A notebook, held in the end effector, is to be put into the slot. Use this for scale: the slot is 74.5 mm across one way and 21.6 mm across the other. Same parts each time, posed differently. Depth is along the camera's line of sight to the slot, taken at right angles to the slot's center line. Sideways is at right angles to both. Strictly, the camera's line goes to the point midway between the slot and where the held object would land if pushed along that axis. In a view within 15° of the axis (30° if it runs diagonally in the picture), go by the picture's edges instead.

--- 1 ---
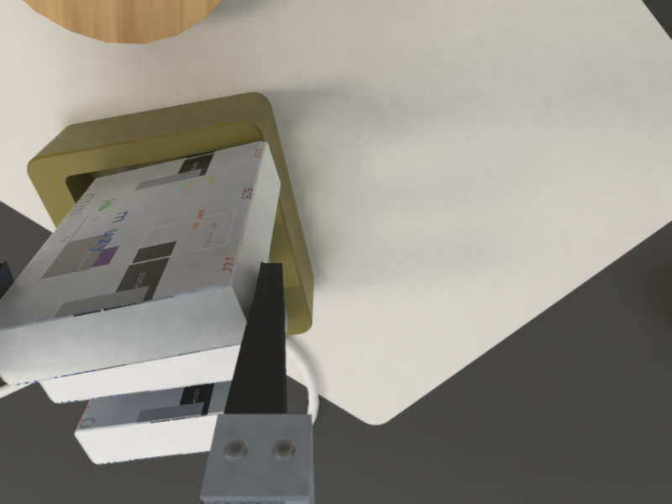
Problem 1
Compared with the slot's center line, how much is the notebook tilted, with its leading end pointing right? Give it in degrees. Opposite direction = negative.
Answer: 0
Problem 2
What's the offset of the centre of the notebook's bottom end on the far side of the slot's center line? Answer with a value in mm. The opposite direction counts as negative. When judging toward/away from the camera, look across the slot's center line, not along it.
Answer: -10.2
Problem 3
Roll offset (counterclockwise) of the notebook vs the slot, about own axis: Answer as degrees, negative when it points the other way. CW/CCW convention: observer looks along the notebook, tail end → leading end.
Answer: 3
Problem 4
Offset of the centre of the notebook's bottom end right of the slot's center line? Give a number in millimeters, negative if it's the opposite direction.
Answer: 9.4
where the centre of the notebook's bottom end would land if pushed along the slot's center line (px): [189, 177]
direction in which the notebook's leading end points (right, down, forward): [-0.01, -0.55, 0.84]
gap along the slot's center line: 4.4 mm

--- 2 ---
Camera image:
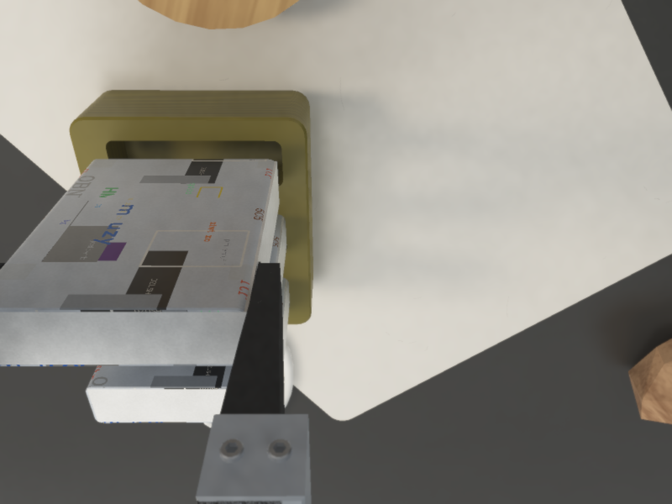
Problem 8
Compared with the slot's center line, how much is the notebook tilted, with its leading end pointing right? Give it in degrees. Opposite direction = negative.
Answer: 0
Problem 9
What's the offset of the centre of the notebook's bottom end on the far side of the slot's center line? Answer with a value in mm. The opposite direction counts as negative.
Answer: -0.2
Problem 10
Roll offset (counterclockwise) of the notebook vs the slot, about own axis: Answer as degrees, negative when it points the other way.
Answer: 0
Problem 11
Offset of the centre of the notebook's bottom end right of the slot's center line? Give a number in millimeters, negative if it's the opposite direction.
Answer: -0.1
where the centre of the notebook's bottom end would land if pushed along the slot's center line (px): [196, 163]
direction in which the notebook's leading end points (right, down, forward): [-0.01, -0.55, 0.84]
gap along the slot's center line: 17.6 mm
